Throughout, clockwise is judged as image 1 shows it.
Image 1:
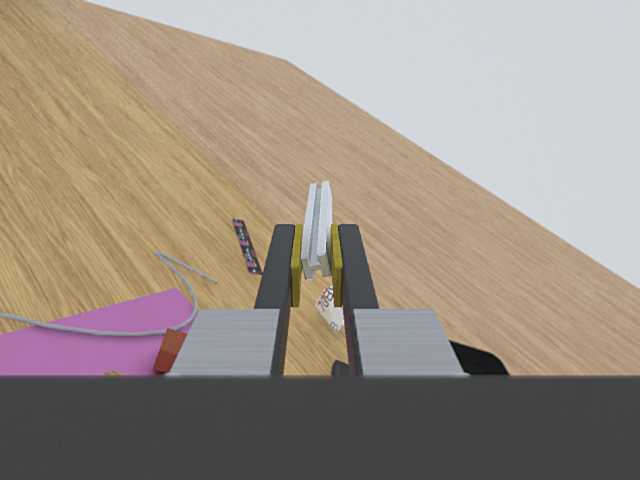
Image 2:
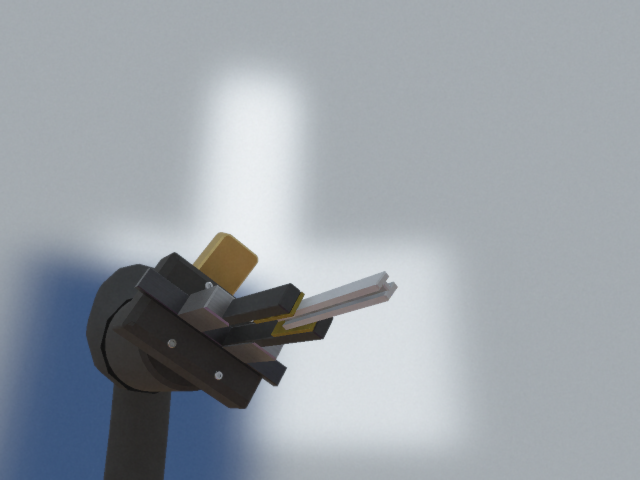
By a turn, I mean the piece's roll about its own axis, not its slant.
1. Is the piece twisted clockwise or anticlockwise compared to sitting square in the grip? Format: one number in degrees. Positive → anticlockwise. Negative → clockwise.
+12.7
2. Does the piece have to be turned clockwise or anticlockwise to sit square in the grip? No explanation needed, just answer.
Clockwise
